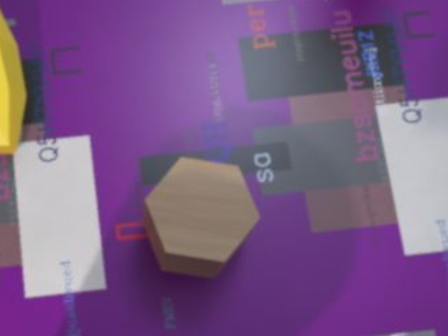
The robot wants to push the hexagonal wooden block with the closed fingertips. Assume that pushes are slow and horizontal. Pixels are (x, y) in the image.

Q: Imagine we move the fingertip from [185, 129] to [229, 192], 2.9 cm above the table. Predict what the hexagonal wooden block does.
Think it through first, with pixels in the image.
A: In the image, it goes mostly down.
The center of mass is at [198, 220]. Projected to the push's height, it's at [201, 212].
The push's line passes right of the center of mass.
Pushing down, right of the center of mass, turns it clockwise.
Answer: It slides, and turns clockwise by about 25° (seen from above).
